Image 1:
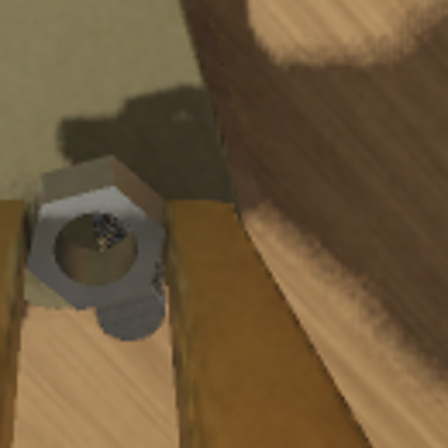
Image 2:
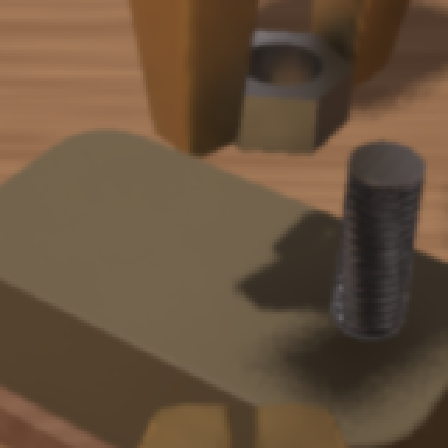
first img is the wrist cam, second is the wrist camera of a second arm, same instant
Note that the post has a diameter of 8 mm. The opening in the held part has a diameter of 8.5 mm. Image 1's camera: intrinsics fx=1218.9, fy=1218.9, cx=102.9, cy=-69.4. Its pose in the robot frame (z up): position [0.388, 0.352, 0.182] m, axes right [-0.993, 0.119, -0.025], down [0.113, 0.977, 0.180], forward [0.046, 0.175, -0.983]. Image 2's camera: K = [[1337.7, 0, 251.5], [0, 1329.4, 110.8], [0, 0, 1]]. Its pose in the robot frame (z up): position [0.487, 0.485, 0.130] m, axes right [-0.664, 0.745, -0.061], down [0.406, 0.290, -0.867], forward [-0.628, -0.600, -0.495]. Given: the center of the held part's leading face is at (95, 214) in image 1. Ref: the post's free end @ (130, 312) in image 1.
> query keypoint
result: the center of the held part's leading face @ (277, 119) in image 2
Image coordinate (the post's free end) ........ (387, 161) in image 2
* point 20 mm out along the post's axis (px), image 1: (137, 440)
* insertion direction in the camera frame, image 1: [-0.01, -0.30, 0.95]
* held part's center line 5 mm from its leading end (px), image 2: (280, 78)
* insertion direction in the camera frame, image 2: [-0.05, 0.83, 0.55]
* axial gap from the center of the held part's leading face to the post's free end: 0.2 mm
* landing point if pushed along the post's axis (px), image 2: (277, 120)
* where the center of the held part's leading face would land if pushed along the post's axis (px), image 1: (95, 213)
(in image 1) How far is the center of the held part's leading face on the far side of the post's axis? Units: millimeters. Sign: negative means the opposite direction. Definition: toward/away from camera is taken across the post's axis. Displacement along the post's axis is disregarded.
-12.3
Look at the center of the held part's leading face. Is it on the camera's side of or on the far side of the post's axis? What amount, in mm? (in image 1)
12.3 mm to the camera's side
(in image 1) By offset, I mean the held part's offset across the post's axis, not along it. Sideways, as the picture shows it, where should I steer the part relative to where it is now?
Further right
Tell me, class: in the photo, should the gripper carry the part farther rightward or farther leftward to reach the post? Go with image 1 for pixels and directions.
It should carry it farther rightward.
